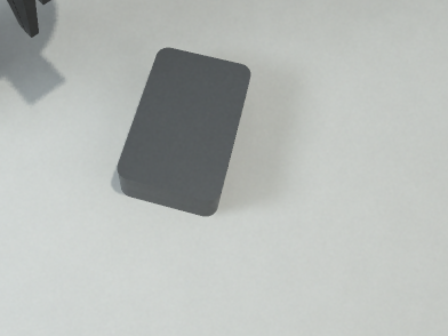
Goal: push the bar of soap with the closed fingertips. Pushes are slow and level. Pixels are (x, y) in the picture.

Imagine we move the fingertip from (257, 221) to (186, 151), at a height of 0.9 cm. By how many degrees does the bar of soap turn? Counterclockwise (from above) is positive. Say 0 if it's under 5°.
-25
